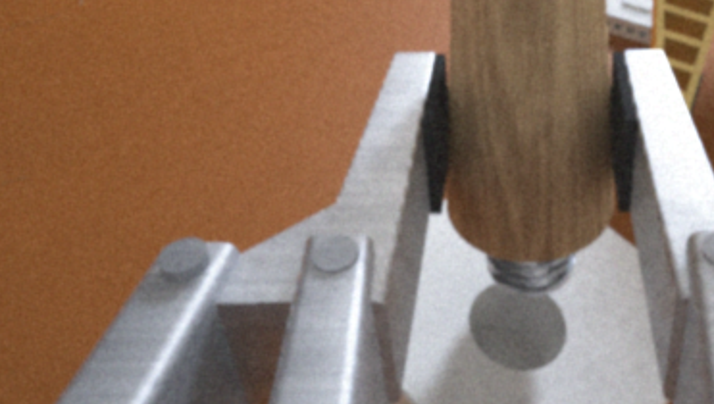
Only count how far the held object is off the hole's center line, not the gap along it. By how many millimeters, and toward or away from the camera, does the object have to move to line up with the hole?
5.8 mm toward the camera.
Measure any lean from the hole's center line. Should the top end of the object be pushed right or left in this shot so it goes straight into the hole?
Right.
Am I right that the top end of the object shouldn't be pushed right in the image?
No
